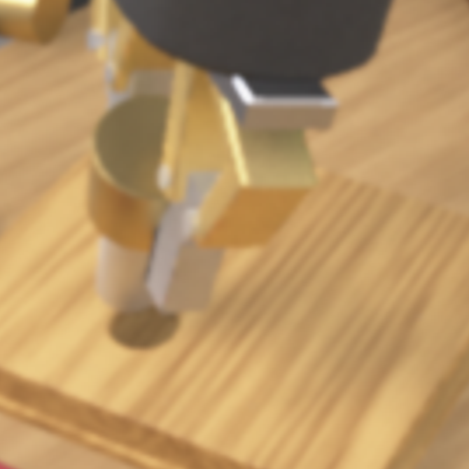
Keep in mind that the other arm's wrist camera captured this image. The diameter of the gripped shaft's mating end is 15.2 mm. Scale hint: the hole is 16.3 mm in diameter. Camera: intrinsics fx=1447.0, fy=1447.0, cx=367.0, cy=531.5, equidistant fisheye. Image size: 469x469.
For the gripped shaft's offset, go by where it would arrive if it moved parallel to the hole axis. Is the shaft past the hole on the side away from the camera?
Yes
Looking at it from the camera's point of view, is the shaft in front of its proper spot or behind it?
behind
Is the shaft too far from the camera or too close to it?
Too far from the camera, by 6.2 mm.
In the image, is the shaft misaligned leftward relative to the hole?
Yes
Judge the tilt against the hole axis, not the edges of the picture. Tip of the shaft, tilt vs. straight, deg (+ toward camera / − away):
-25°
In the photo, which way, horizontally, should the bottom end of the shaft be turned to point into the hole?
Right
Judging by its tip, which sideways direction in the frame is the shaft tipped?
Left
